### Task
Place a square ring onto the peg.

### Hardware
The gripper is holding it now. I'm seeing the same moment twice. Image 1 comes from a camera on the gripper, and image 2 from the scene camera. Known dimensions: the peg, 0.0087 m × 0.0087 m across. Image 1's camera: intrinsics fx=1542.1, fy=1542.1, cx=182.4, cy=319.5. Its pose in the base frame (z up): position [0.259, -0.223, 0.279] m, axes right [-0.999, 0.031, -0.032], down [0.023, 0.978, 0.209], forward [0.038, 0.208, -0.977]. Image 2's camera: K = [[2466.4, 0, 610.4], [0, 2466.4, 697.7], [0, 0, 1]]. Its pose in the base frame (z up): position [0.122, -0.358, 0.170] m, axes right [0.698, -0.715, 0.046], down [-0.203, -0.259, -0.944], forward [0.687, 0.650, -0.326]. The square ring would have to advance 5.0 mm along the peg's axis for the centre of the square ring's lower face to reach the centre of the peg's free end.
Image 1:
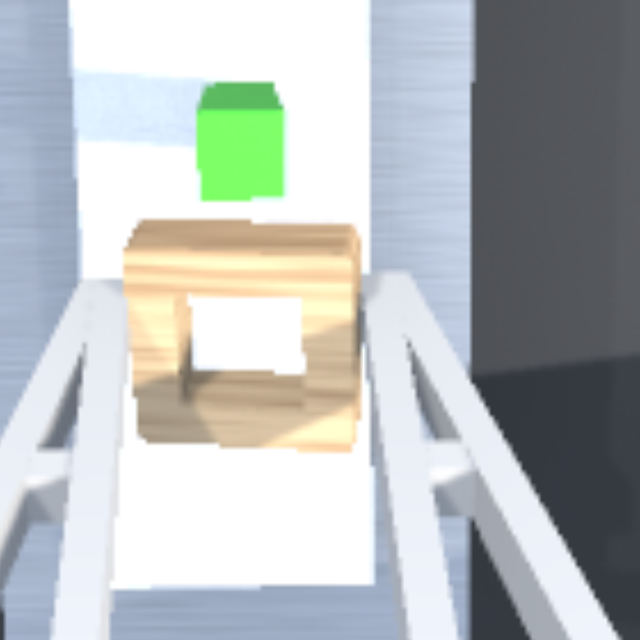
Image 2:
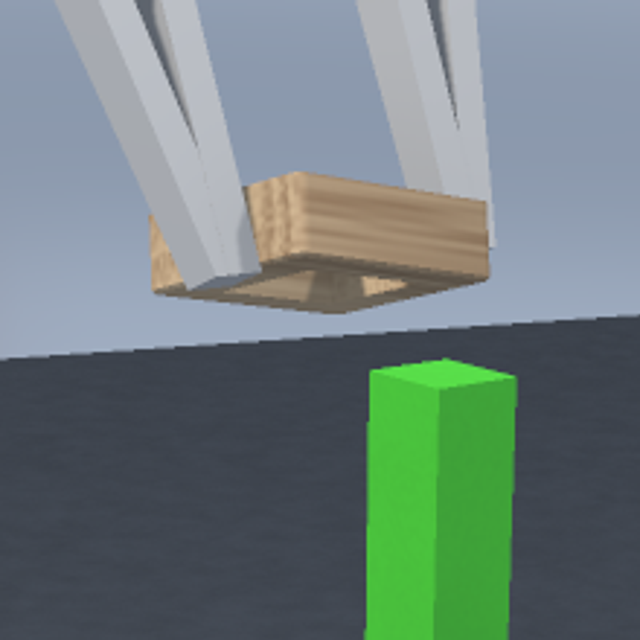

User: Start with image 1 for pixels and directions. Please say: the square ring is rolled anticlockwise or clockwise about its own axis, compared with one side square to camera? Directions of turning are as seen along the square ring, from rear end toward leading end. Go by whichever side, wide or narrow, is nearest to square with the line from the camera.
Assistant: Anticlockwise

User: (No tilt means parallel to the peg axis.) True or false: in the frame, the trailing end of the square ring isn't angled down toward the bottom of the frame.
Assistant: False

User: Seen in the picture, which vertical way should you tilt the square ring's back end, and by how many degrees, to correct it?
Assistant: Up, 17°

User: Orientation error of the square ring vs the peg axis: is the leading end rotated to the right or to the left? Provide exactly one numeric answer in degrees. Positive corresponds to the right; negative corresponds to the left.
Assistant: 10

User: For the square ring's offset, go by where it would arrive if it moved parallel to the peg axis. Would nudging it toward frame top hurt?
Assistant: No

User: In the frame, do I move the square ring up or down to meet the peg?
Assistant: up
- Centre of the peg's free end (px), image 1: x=241, y=156
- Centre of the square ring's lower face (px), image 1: x=251, y=318
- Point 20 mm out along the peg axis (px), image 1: x=242, y=180
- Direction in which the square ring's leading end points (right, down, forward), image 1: [0.20, -0.49, 0.85]
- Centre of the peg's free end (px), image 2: x=443, y=373
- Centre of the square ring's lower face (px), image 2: x=321, y=287
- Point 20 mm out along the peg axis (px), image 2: x=448, y=129
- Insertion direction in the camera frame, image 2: [-0.05, 0.94, 0.33]
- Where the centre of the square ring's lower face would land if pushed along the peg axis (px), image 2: x=320, y=344
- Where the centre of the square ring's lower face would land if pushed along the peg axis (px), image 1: x=250, y=307
